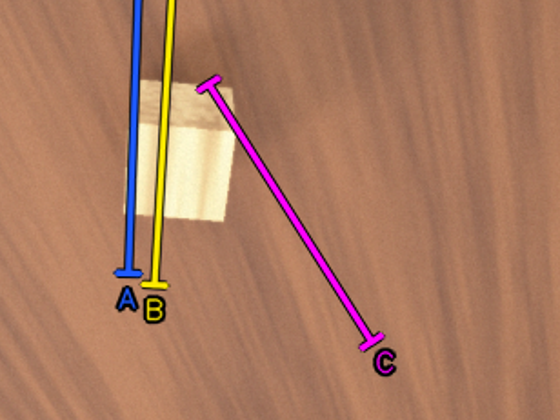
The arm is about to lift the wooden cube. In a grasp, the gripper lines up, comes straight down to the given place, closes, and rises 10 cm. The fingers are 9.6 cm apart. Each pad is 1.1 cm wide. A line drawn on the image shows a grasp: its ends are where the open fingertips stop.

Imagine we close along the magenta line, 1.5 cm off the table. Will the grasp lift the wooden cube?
No.
